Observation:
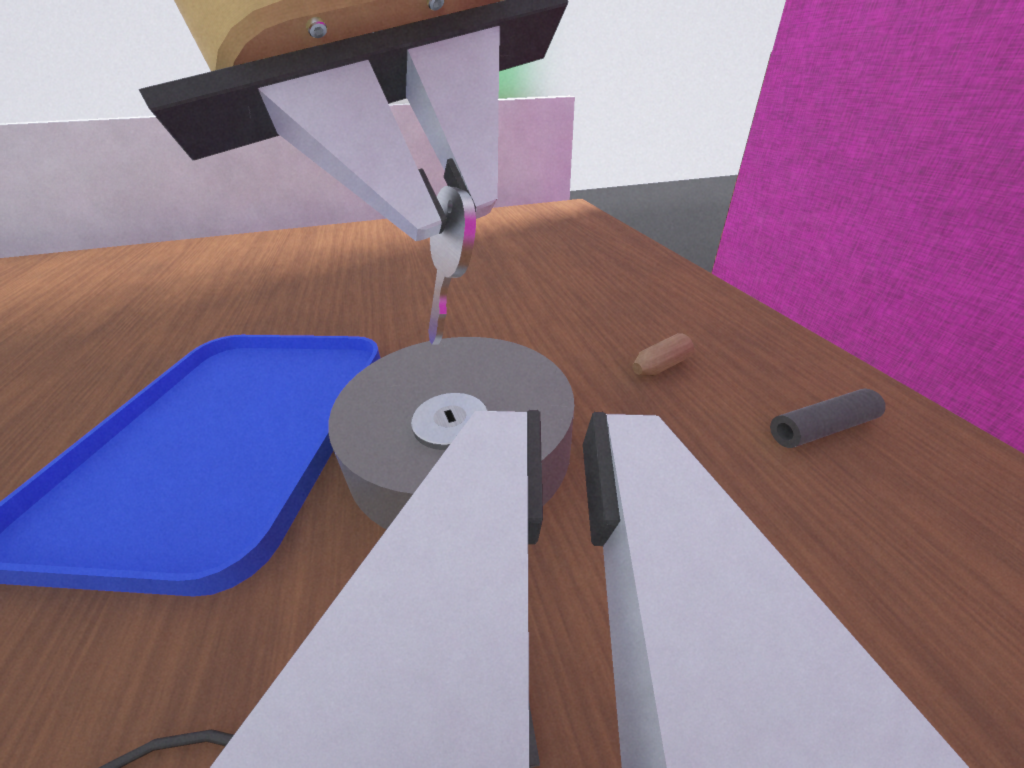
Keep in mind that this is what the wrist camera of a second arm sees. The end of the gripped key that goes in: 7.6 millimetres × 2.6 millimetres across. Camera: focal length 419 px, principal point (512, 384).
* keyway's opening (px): (449, 416)
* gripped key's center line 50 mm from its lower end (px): (456, 200)
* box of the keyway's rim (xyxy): [443, 409, 456, 423]
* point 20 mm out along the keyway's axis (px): (443, 376)
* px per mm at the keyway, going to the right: 2.5
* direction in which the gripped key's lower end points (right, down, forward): [-0.23, 0.84, 0.50]
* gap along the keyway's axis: 33.4 mm
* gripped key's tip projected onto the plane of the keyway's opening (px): (445, 411)

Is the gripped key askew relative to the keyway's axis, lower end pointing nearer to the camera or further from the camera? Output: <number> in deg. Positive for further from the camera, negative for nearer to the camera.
-3

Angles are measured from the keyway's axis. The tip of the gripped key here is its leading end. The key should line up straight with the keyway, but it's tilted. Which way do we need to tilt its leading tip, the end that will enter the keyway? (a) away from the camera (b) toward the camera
a

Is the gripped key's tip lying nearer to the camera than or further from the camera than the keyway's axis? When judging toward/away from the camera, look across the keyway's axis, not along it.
further

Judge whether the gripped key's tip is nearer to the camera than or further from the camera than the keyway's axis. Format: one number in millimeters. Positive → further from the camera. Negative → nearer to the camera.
3.5

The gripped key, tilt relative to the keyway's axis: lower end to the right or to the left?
left
